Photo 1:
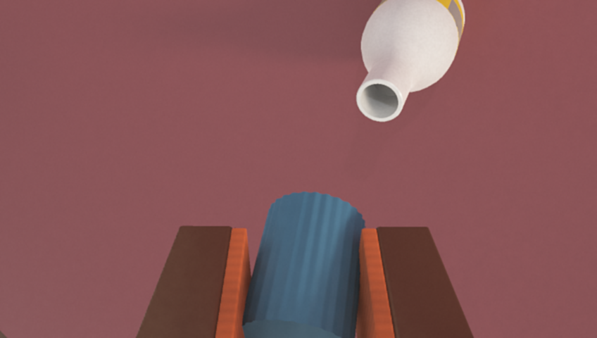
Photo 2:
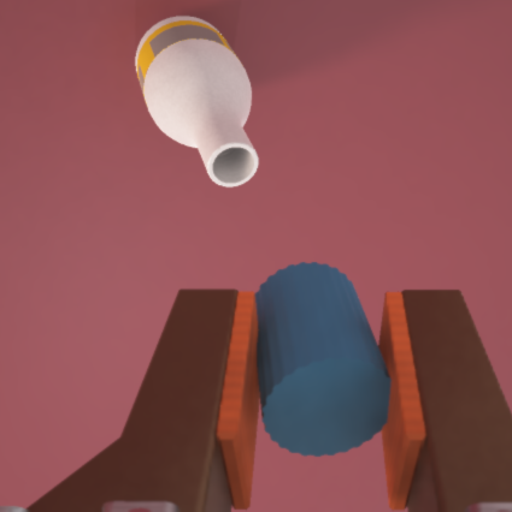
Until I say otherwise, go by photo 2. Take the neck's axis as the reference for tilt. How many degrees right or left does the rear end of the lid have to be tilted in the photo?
8° right.

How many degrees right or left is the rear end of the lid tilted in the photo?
8° left.

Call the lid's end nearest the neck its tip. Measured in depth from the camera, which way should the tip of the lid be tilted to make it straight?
Toward the camera

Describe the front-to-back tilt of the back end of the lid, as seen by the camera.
Leaning toward the camera

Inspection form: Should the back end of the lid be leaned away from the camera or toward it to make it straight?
The back end should be leaned 15° away from the camera.
